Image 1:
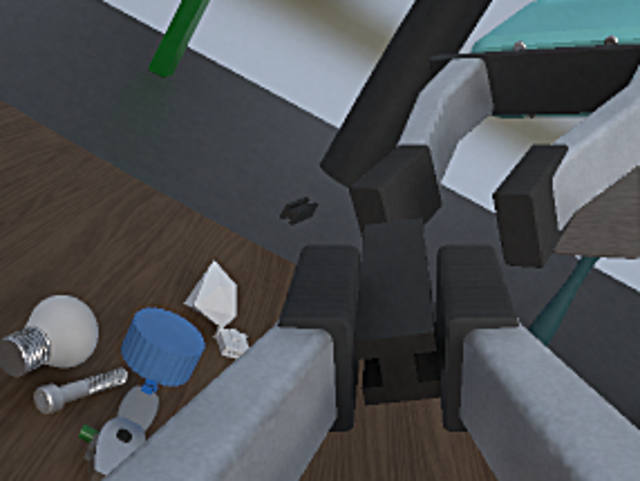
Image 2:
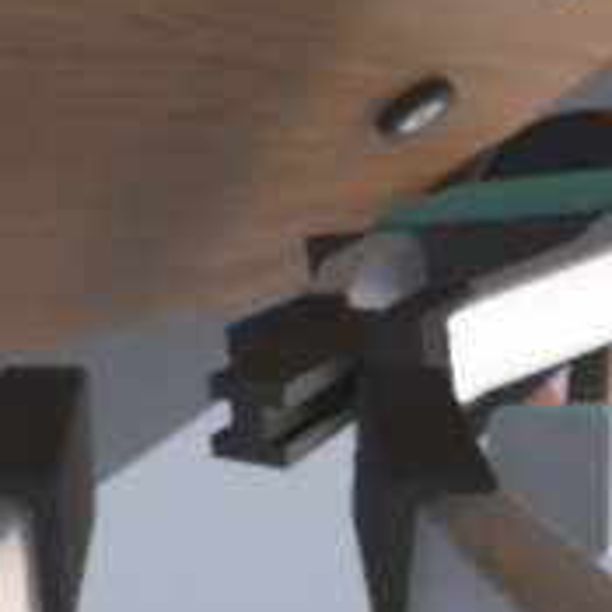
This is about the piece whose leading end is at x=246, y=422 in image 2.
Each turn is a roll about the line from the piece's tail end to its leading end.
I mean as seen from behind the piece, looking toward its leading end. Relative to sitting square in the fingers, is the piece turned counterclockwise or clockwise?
counterclockwise
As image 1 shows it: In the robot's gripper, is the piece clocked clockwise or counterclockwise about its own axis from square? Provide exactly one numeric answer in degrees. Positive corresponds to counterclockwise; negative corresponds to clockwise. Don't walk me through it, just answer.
8
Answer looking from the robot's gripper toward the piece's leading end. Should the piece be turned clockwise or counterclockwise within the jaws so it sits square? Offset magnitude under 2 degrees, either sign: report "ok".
clockwise
